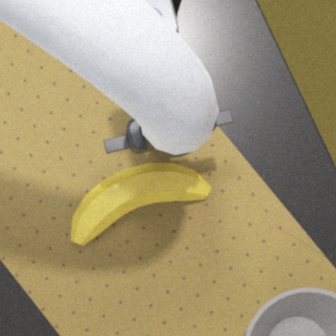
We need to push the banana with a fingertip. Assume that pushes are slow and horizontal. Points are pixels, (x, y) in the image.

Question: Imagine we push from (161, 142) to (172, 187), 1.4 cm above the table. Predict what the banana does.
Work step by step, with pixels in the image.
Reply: In the image, it goes mostly down.
The center of mass is at (134, 194).
The push's line passes right of the center of mass.
Pushing down, right of the center of mass, turns it clockwise.
Answer: It slides, and turns clockwise by about 20° (seen from above).
